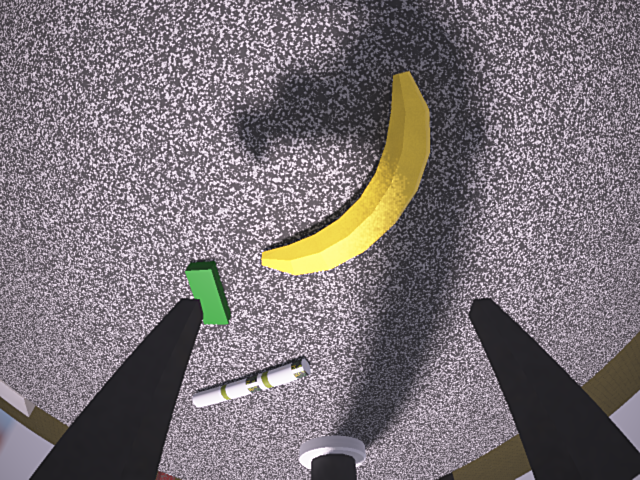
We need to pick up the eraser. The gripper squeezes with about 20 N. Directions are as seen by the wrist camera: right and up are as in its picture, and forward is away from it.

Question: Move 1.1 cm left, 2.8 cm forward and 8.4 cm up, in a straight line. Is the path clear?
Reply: Yes

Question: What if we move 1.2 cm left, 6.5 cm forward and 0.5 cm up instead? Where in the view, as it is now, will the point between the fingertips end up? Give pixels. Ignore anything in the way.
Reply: [311, 275]

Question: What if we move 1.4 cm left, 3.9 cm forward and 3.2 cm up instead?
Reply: [305, 222]

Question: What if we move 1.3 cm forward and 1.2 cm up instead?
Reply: [339, 271]

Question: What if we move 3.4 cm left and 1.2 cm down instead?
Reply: [245, 342]

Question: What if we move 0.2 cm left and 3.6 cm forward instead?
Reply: [332, 293]

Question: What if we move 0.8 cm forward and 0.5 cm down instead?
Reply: [339, 319]

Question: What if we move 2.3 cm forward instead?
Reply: [337, 298]

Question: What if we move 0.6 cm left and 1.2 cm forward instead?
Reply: [322, 304]
